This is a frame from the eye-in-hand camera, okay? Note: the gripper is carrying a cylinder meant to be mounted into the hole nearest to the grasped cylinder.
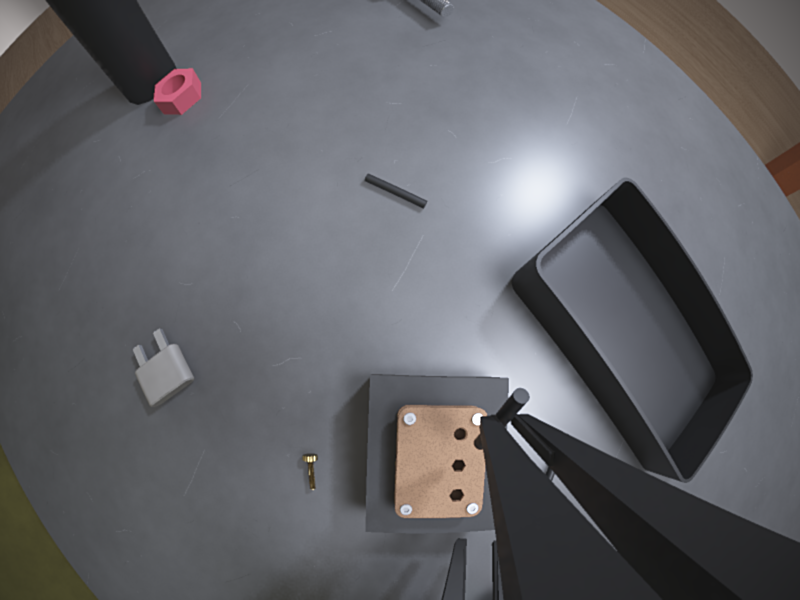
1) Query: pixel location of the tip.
[480, 443]

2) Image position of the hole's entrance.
[460, 434]

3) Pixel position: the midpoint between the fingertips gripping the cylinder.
[502, 419]

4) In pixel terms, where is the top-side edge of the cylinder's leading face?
[478, 437]

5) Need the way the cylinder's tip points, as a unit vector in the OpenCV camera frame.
[-0.13, 0.67, 0.73]

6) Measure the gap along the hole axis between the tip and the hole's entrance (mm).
23.2 mm

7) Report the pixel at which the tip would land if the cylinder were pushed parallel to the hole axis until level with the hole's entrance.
[468, 434]

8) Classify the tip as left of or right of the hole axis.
right

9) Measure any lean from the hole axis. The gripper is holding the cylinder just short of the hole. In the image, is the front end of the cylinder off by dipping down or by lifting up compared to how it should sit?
down

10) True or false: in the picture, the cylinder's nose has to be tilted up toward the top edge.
True
